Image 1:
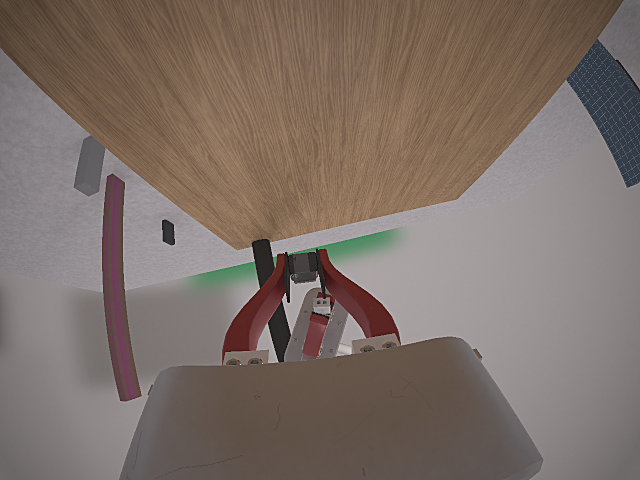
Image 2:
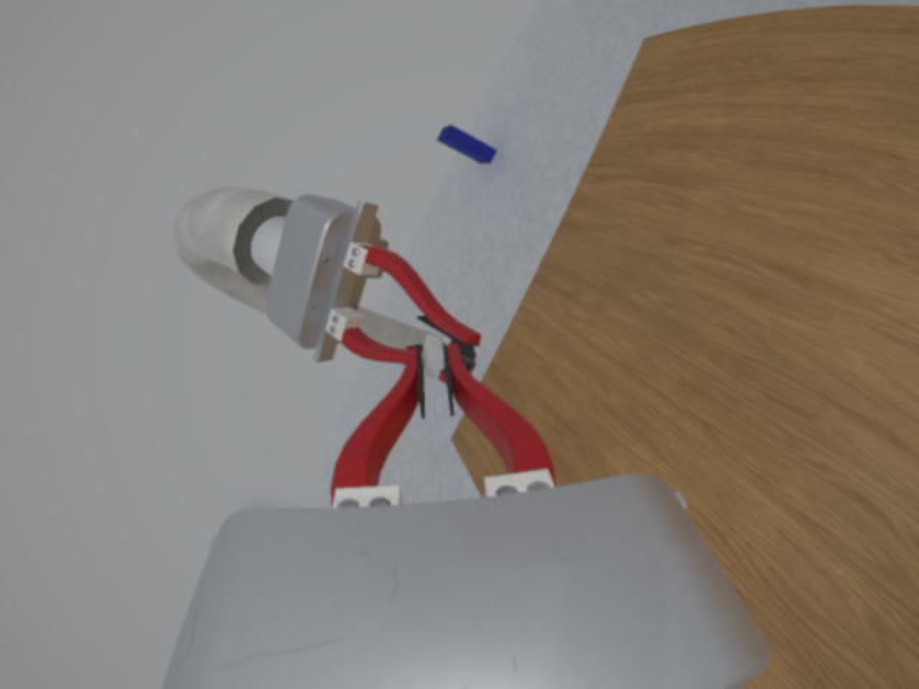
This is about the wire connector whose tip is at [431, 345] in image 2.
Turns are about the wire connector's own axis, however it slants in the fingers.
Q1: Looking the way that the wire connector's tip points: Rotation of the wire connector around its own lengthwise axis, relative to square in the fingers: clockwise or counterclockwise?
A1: clockwise
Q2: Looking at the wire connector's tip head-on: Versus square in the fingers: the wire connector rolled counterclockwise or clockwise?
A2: counterclockwise
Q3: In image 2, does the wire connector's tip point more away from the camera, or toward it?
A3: away
